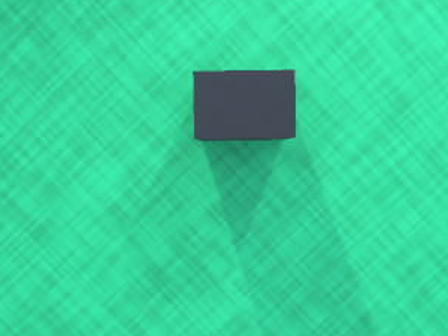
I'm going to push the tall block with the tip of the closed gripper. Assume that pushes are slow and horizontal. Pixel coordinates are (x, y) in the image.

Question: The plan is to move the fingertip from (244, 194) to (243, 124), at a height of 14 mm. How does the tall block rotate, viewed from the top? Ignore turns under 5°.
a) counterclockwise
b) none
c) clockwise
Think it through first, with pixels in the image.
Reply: In the image, it goes mostly up.
The center of mass is at (243, 109).
The push's line passes through the center of mass.
Pushing up, through the center of mass, slides it with almost no turn.
Answer: b
